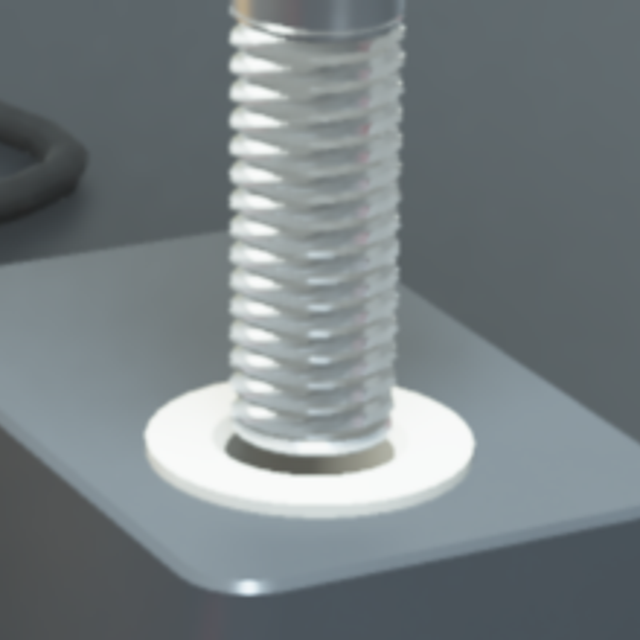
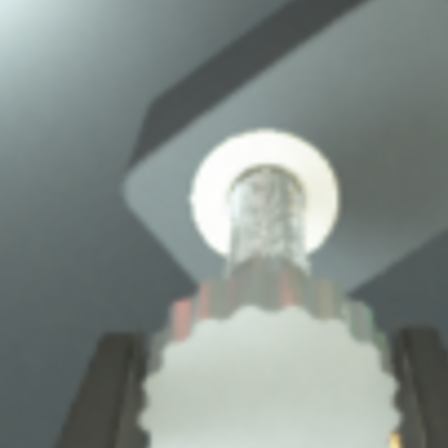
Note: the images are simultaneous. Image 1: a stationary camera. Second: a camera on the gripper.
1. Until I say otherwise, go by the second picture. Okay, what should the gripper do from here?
It's lined up and straight, so guide it straight in.
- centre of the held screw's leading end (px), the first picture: [312, 426]
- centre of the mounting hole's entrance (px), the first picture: [310, 438]
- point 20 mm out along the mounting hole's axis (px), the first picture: [312, 237]
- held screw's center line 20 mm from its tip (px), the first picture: [315, 225]
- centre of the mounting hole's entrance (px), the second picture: [265, 201]
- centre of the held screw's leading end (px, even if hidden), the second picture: [266, 203]
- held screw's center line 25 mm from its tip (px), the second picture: [266, 254]
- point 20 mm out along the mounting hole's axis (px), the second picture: [266, 240]
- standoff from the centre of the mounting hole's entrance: 1.2 mm
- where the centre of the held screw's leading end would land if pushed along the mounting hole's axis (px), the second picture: [266, 201]
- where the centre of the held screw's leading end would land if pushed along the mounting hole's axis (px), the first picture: [312, 437]
